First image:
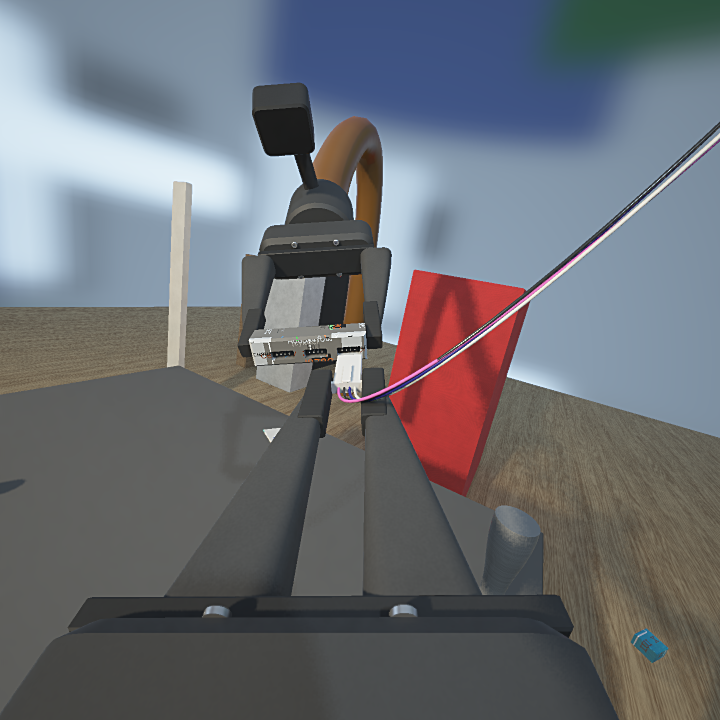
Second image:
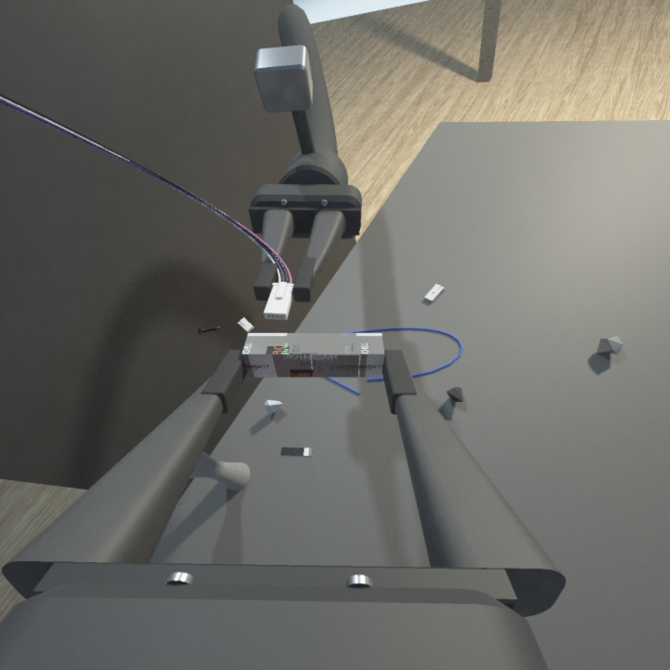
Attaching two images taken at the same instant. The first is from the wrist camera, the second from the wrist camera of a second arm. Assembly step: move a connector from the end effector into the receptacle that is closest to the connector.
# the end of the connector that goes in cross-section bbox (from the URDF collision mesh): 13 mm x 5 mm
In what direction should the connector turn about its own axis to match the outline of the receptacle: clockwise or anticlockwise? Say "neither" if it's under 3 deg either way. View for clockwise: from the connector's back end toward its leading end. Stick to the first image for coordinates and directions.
neither
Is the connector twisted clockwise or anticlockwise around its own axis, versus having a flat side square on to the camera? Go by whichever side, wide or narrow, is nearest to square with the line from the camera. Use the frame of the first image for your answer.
anticlockwise
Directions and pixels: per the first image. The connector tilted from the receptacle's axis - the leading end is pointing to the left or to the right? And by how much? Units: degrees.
3 deg right
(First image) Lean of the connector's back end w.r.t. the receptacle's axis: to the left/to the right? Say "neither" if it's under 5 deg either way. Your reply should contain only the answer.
neither
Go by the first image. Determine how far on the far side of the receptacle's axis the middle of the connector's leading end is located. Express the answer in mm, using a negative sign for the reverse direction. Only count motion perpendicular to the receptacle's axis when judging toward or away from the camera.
-4.9
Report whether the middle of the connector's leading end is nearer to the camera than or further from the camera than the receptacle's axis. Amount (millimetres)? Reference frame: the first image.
4.9 mm nearer
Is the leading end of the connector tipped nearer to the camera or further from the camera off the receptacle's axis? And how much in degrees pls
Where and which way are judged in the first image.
1 deg further
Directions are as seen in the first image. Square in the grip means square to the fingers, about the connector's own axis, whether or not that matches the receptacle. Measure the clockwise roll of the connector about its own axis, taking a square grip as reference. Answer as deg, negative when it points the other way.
-1
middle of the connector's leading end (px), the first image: [350, 358]
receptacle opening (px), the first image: [348, 351]
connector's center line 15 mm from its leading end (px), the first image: [348, 372]
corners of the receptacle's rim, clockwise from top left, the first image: [336, 347], [359, 346], [360, 354], [337, 356]
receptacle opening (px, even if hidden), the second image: [273, 345]
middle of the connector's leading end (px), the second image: [275, 316]
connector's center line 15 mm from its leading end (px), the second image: [280, 300]
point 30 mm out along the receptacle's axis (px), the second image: [281, 310]
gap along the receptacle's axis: 18.6 mm
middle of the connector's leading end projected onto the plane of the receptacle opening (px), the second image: [269, 339]
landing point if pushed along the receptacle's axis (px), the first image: [349, 343]
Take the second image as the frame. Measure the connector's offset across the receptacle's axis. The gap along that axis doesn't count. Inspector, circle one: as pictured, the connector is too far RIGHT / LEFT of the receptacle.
Left
